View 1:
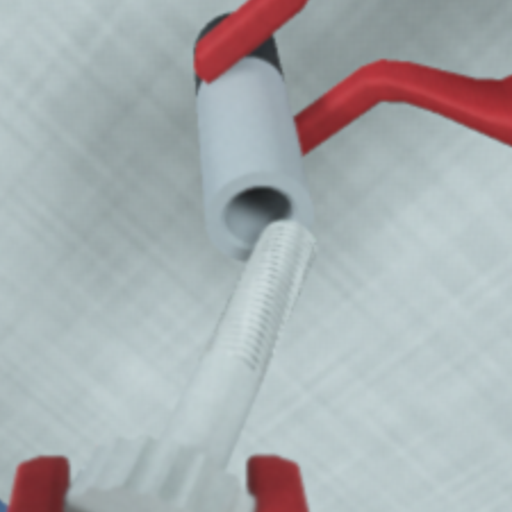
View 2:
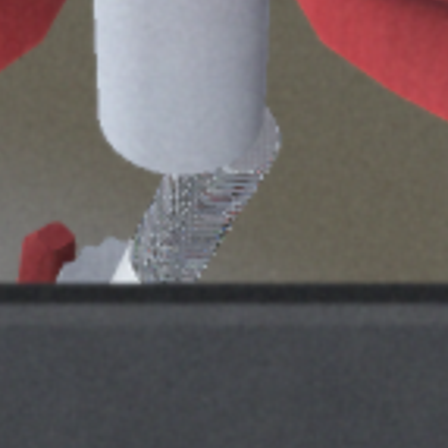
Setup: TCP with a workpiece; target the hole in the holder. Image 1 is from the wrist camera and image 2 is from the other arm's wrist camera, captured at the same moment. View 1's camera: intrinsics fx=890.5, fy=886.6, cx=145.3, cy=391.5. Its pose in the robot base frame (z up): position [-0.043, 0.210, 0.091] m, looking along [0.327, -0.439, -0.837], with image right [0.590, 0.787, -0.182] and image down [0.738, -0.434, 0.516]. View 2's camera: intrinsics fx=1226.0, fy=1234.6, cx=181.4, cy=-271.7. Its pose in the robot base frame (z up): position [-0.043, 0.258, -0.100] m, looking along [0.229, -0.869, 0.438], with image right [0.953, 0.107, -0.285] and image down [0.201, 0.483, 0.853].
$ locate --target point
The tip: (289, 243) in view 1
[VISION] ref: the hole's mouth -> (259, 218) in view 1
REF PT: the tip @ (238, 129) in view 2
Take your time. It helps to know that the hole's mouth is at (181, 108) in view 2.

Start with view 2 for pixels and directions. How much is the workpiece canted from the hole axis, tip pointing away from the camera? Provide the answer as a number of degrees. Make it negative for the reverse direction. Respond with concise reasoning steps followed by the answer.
Tip at (238, 129)
30 mm back along its center line: (161, 263)
If it were straight, that would be at (231, 346)
The difference has a component of 68.7 px further from the camera
At about 8.8 px/mm, that's 68.7 / 8.8 = 7.8 mm
Its rear end leans asin(7.8 / 30) = 15° that way, so its tip points nearer to the camera
=> -15
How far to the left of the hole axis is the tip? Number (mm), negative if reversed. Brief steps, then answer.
Tip at (238, 129), hole at (181, 108)
Gap along the axis ≈ 1.6 mm
Pushed straight in, it lands at (239, 116)
Its miss has a component of 57.4 px to the right
Scale that way ≈ 11.44 px/mm
Offset = 57.4 / 11.44 = 5.0 mm
=> -5.0
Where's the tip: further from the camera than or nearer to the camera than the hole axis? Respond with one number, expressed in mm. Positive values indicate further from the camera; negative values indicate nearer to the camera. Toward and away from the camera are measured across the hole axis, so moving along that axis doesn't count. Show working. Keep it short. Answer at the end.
View 2: tip at (238, 129), hole at (181, 108)
View 1: tip at (289, 243), hole at (259, 218)
Let g be the gap along the axis, d the offset away from view 2's camera, and s the offset to the right in view 2
s ≈ 5.0 mm
In view 2 it looks 1.8 mm out along the axis: 0.69 g - 0.72 d + 0.02 s = 1.8
In view 1 it looks 4.0 mm out along the axis: 0.57 g + 0.46 d + 0.68 s = 4.0
Solving: g = 1.7 mm, d = -0.8 mm
=> -0.8
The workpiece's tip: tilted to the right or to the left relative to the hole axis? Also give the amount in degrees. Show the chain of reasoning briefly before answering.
Tip at (238, 129)
30 mm back along its center line: (161, 263)
If it were straight, that would be at (231, 346)
The difference has a component of 71.9 px to the left
At about 9.79 px/mm, that's 71.9 / 9.79 = 7.3 mm
Its rear end leans asin(7.3 / 30) = 14° that way, so its tip points to the right
=> right, 14°
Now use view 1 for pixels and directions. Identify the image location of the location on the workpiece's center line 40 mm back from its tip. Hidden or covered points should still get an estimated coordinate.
(192, 453)
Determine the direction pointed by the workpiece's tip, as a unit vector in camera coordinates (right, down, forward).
[0.36, -0.67, 0.65]
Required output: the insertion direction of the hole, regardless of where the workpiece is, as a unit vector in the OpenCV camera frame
[0.01, -0.71, 0.71]
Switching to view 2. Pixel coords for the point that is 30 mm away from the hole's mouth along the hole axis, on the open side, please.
(181, 328)
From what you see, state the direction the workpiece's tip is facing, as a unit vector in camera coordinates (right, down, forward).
[0.24, -0.69, -0.69]
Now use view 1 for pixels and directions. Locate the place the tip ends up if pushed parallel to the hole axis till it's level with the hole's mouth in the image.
(287, 237)
